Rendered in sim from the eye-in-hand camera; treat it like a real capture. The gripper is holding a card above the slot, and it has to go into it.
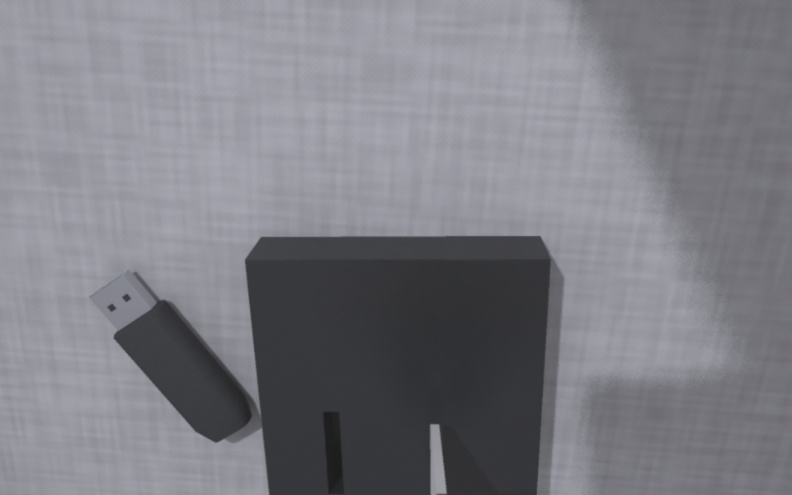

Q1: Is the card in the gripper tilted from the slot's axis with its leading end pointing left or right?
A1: left
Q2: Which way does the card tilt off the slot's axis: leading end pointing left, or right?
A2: left
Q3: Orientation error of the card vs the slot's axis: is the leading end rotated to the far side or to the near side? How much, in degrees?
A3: 0.3° to the far side
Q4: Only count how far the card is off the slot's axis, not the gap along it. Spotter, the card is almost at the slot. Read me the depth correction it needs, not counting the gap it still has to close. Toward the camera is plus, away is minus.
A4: -6.4 mm
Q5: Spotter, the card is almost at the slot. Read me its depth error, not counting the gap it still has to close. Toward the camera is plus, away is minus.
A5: +6.4 mm
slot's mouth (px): [333, 454]
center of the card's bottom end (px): [434, 465]
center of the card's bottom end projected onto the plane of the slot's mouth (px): [434, 445]
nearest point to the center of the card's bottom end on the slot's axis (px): [329, 474]
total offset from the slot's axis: 26.8 mm
